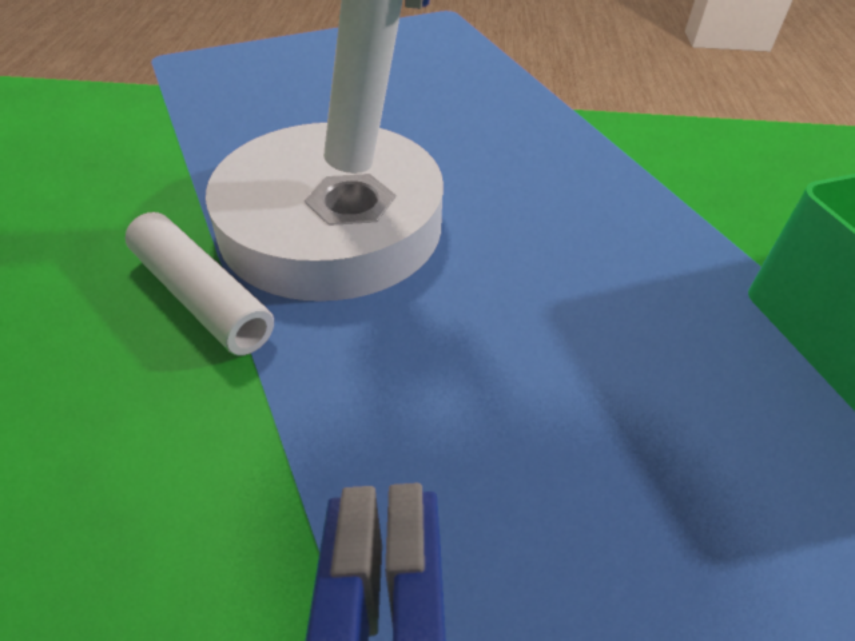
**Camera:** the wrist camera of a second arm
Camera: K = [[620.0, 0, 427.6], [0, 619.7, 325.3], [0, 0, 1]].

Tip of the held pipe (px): x=348, y=158
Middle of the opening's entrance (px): x=350, y=197
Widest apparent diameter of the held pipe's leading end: 50 px
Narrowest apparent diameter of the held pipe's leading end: 27 px
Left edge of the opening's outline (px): x=324, y=198
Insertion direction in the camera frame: [-0.02, 0.68, 0.74]
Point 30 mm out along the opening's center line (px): x=346, y=148
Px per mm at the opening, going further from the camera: 1.1
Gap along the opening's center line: 19.5 mm
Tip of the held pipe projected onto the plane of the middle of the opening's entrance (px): x=350, y=189
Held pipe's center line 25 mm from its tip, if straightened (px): x=344, y=115
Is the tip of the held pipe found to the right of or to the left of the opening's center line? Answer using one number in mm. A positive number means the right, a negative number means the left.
0.5
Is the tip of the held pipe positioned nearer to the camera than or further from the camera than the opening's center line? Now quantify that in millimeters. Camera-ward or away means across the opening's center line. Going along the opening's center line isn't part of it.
7.4 mm further
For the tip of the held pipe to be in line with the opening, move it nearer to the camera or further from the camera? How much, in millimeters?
7.4 mm nearer
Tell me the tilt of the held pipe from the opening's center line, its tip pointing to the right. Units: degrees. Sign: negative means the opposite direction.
-11
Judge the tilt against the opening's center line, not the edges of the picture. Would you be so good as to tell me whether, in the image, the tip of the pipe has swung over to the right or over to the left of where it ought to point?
It has swung 11° over to the left.
